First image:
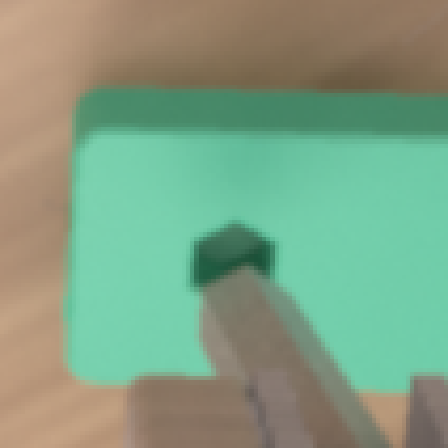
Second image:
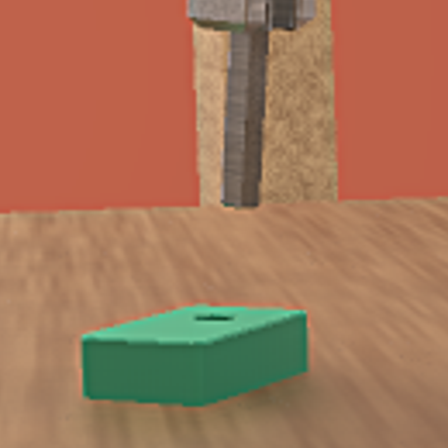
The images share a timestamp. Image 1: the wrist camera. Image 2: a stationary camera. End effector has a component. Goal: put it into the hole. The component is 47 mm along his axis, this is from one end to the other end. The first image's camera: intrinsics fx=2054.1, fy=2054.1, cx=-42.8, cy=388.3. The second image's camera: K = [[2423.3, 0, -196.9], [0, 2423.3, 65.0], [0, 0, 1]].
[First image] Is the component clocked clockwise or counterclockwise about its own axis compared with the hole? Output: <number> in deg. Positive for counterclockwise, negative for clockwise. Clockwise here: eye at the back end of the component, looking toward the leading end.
-1
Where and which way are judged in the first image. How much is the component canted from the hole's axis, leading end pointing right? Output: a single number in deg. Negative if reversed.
-6
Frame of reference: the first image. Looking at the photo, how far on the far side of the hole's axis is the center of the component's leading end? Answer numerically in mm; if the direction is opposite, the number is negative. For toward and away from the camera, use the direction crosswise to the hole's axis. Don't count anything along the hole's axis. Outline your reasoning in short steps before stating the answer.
The first image: leading end at [242, 313], hole at [234, 266]
The second image: leading end at [239, 204], hole at [214, 317]
Let g be the gap along the axis, d the offset away from the first image's camera, and s the offset to the right in the first image
s ≈ -0.1 mm
In the first image it looks 3.7 mm out along the axis: 0.42 g + 0.91 d = 3.7
In the second image it looks 20.4 mm out along the axis: 0.99 g + 0.03 d - 0.13 s = 20.4
Solving: g = 20.8 mm, d = -5.5 mm
Answer: -5.5
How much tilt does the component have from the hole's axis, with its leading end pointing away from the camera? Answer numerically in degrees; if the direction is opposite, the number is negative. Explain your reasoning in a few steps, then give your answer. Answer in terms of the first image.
If it were straight, the component would be seen about 26° from end-on
It's seen about 20° from end-on
Its back end leans 26 - 20 = 6° closer to the camera, so its leading end points farther from the camera
Answer: 6
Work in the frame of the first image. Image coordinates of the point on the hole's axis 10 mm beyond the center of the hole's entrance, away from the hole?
[244, 314]
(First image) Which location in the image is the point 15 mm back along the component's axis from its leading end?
[278, 376]
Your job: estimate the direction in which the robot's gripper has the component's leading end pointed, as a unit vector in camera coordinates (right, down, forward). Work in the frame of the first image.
[-0.04, -0.34, 0.94]
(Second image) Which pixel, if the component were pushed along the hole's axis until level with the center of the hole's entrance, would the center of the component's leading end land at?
[244, 317]
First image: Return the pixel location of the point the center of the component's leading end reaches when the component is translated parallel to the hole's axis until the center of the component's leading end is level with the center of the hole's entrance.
[221, 210]
